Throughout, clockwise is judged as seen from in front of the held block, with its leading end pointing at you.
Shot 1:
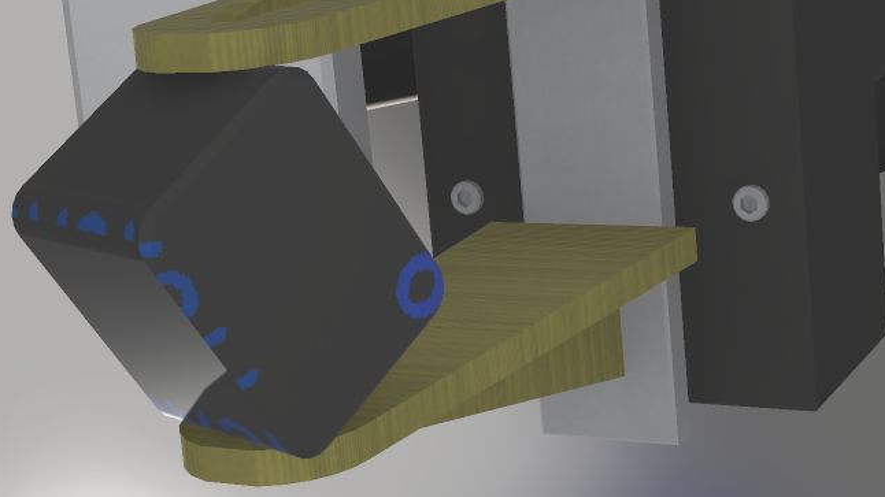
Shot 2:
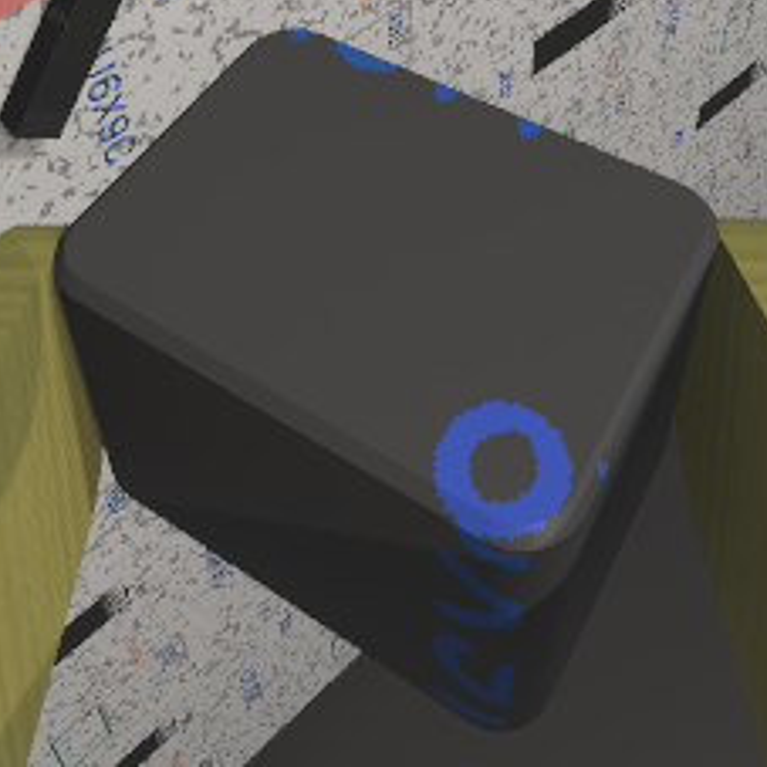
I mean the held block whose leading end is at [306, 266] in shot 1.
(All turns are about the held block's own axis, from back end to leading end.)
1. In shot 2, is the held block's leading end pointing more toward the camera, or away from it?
Away
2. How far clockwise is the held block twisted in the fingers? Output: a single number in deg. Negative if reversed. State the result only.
-32
